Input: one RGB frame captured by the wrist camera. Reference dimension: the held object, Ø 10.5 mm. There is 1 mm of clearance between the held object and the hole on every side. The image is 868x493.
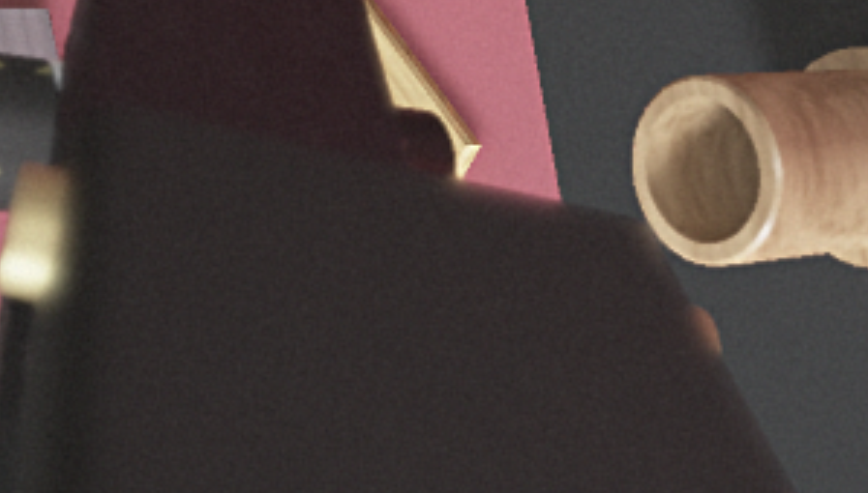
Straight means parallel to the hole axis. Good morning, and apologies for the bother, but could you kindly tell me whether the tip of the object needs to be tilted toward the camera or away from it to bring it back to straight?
Away

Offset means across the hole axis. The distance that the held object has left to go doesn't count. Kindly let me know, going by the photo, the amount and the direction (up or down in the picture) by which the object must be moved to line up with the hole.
Down, 1 mm

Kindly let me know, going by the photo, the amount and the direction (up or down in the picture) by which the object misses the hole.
Up, 1 mm

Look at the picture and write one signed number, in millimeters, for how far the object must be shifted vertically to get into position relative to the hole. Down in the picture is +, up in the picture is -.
+1 mm

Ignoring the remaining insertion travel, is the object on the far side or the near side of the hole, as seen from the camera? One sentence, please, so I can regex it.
It is on the near side.

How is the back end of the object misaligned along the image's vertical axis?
Tilted up

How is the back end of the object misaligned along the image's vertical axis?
Tilted up
